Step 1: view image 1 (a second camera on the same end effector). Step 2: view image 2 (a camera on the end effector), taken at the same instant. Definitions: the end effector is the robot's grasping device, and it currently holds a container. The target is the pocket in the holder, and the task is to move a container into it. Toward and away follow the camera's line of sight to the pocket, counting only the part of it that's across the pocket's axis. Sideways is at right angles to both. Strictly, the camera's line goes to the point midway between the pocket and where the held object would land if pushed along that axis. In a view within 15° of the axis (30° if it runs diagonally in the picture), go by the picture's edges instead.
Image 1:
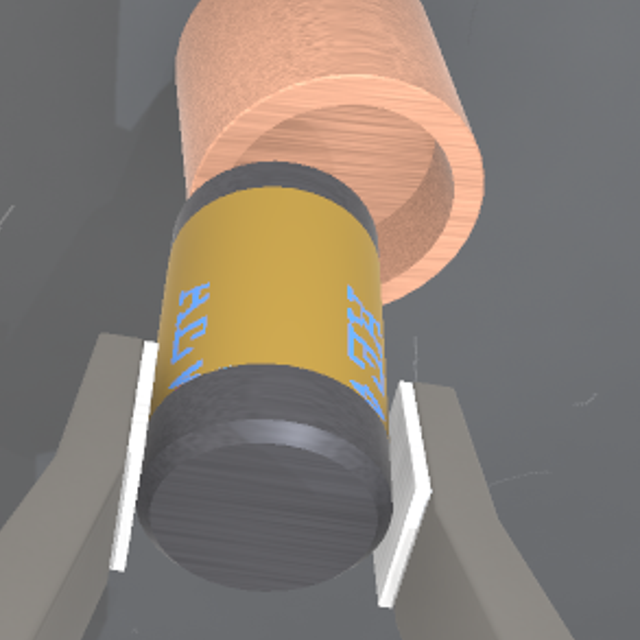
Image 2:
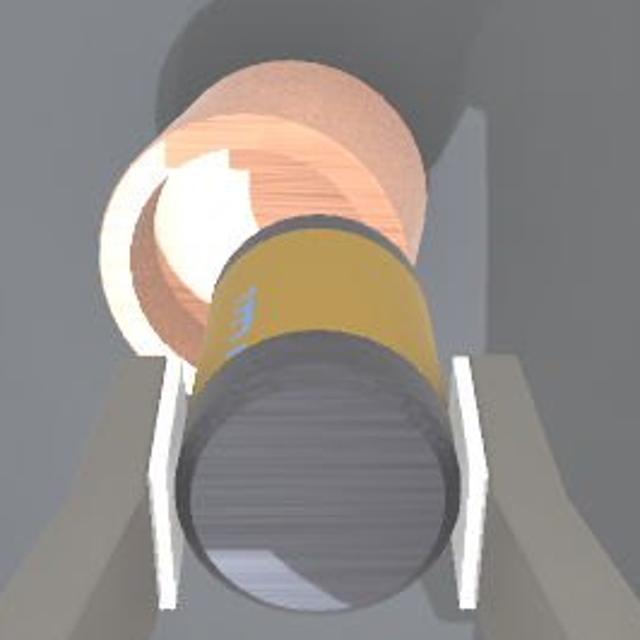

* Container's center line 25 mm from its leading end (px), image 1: (271, 343)
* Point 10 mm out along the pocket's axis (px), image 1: (346, 243)
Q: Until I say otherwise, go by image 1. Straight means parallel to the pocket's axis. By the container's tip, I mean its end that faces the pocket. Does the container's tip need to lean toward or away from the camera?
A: It needs to lean toward the camera.
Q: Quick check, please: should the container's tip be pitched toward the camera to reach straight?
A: Yes
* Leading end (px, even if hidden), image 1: (275, 240)
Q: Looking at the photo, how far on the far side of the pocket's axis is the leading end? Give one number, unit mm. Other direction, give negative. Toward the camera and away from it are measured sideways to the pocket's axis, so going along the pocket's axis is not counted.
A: -6.2
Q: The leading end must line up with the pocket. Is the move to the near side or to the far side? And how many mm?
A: 6.2 mm to the far side
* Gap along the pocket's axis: 13.2 mm
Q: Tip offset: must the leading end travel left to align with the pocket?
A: No
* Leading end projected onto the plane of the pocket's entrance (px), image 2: (329, 285)
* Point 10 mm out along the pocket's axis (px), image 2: (239, 292)
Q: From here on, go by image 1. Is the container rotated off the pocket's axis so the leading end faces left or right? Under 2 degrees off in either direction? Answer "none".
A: Right
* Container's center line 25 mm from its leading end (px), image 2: (317, 380)
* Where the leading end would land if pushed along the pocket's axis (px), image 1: (267, 192)
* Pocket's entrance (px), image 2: (251, 271)
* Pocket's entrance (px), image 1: (337, 206)
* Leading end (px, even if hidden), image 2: (317, 314)
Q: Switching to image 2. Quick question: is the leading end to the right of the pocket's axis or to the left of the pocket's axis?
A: Right
